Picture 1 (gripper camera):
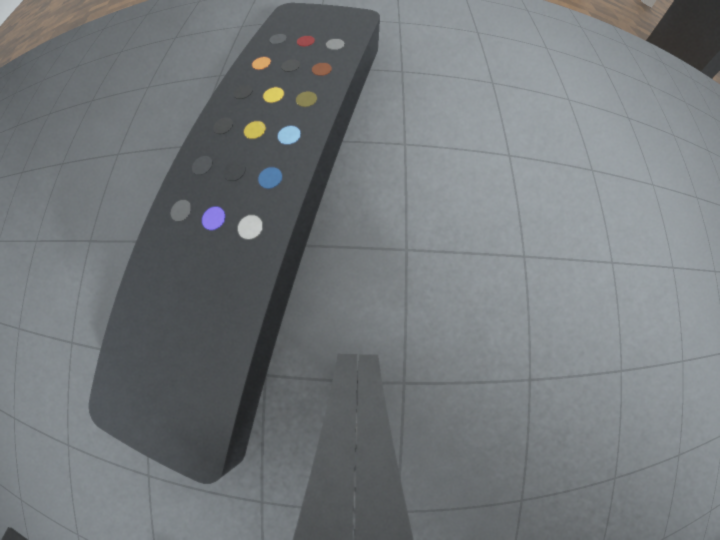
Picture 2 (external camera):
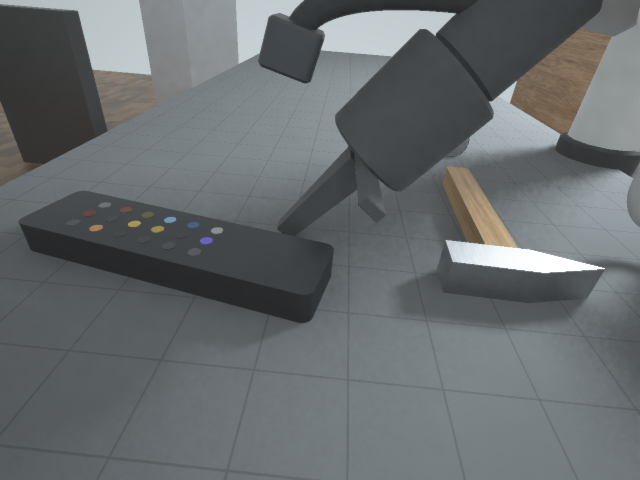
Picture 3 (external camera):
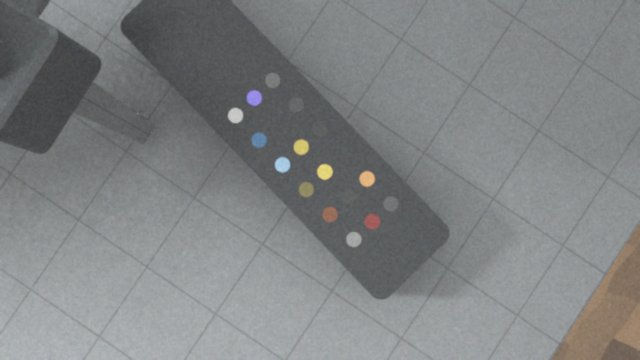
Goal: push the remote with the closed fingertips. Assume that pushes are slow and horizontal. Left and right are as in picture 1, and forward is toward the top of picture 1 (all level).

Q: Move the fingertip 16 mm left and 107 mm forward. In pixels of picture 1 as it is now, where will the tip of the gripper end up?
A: [318, 83]

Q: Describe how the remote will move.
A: It slides, and turns counterclockwise by about 10° (seen from above).

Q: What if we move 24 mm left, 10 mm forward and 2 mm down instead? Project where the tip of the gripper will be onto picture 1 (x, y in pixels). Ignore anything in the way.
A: [276, 331]

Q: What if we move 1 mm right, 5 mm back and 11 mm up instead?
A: [360, 389]
